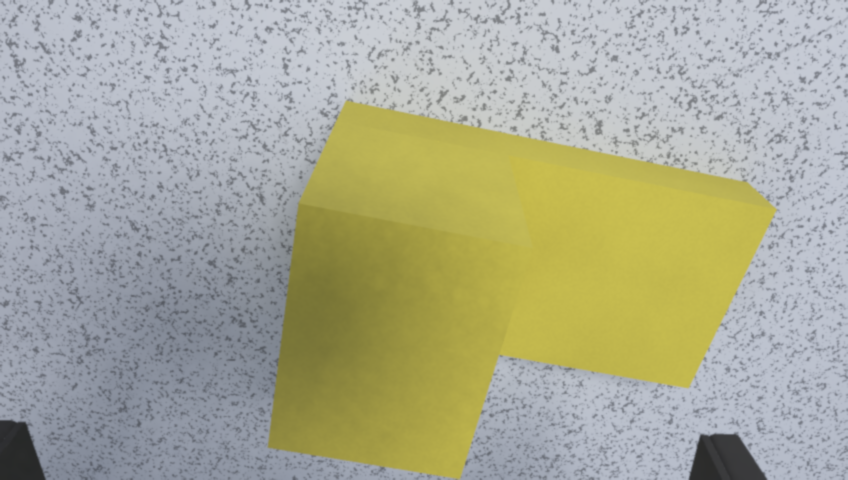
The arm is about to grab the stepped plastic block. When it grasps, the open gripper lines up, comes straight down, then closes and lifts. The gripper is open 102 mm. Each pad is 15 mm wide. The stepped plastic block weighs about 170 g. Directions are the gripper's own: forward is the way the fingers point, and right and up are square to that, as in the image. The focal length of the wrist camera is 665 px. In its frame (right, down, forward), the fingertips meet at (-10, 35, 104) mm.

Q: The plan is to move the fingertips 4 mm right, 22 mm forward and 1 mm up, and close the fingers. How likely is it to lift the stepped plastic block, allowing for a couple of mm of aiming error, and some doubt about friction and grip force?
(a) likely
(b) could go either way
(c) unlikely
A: b
